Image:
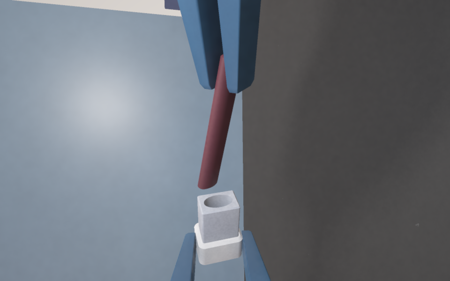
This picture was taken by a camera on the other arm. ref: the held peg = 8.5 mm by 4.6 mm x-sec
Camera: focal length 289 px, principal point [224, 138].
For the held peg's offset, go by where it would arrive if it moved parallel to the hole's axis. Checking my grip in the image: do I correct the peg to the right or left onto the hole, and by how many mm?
Right, 3 mm
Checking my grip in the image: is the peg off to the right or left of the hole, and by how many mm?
Left, 3 mm
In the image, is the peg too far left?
Yes
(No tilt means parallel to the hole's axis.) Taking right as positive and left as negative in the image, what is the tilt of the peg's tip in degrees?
-10°
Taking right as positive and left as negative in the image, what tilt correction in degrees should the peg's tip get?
10°
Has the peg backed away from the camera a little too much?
Yes
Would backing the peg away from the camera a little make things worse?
Yes
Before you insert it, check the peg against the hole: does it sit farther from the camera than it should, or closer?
Farther
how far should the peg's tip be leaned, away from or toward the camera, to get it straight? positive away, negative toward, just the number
+4°
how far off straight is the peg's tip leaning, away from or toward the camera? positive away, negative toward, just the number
-4°
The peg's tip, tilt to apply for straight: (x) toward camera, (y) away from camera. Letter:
y
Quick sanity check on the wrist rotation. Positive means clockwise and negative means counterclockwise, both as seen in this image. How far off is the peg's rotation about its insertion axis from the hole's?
-39°
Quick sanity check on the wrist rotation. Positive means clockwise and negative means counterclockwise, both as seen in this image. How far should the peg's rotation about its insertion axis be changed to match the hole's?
39°
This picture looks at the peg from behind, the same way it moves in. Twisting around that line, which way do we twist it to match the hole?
Clockwise.
